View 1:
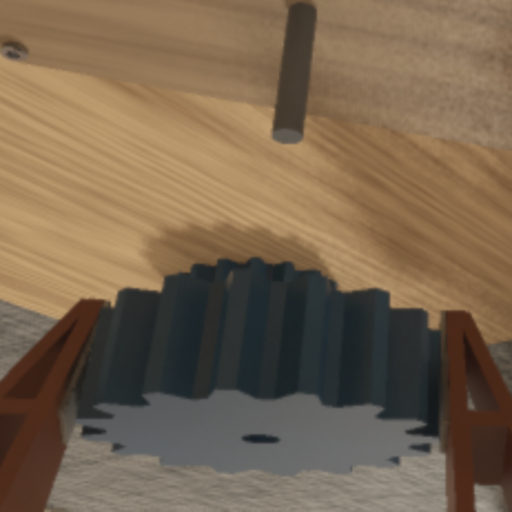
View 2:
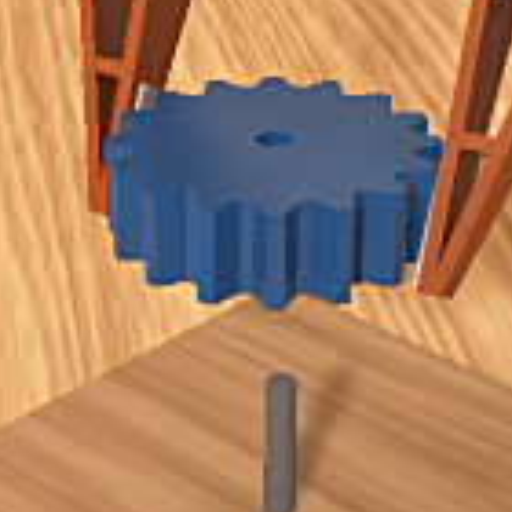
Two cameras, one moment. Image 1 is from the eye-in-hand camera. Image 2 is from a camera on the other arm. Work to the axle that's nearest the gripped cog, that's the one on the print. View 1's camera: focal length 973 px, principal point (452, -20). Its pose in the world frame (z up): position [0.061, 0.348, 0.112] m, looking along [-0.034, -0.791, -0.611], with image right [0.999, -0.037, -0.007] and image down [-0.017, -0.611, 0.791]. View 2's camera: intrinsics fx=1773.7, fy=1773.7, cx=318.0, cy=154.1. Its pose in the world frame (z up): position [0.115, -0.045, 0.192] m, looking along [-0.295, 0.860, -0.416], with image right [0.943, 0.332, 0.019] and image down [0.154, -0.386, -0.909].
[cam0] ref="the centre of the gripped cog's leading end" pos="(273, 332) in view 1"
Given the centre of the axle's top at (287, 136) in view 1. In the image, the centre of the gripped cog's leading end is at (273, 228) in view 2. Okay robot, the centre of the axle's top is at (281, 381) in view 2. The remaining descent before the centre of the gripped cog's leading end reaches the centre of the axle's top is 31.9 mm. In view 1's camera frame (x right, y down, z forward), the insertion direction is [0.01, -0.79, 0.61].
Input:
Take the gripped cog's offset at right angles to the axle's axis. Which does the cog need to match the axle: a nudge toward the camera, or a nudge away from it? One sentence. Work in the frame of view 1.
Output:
It needs a nudge toward the camera.
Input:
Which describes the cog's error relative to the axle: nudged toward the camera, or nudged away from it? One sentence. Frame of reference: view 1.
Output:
It's nudged away from the camera.
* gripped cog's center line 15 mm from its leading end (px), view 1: (261, 433)
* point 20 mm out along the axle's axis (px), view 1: (273, 246)
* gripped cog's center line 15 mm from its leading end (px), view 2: (274, 143)
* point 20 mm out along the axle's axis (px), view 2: (282, 278)
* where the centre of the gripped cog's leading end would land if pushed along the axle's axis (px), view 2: (272, 397)
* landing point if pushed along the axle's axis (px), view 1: (294, 151)
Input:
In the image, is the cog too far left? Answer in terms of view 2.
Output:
Yes
